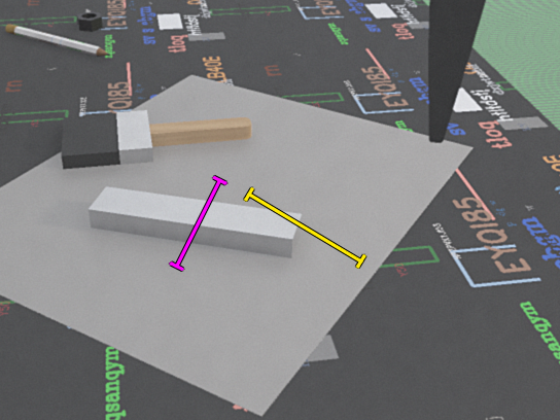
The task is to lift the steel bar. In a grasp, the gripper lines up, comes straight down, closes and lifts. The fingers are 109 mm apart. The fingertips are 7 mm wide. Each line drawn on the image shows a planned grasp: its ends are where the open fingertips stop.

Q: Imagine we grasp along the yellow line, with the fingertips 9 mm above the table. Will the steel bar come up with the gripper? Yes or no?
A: No
